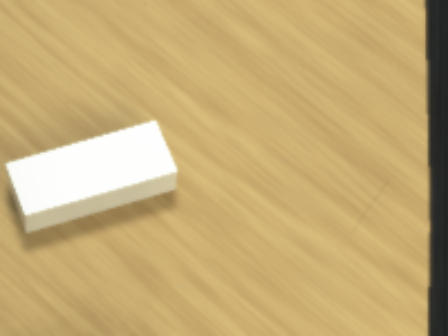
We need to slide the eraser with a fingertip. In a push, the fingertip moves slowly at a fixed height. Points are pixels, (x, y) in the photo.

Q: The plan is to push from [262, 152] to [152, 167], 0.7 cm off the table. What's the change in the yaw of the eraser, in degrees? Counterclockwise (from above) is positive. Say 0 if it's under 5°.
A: 0

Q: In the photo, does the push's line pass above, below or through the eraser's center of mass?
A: Through it

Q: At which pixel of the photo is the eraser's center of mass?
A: [91, 176]
